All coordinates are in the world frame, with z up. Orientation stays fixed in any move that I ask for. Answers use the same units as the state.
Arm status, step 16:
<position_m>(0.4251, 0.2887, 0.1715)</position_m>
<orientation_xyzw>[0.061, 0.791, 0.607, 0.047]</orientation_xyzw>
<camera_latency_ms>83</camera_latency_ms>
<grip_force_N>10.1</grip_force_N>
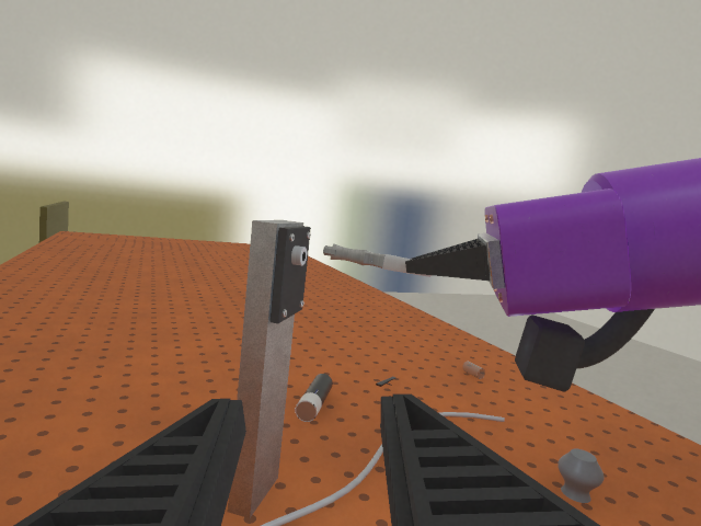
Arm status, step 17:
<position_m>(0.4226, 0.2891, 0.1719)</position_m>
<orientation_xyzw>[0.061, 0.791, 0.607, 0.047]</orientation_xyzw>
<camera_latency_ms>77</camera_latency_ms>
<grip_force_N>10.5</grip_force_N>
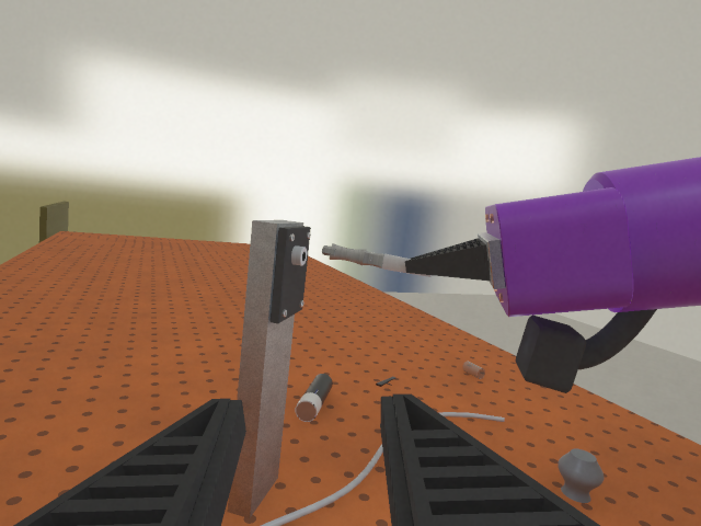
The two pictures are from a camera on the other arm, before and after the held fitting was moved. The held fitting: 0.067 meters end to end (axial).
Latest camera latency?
77 ms
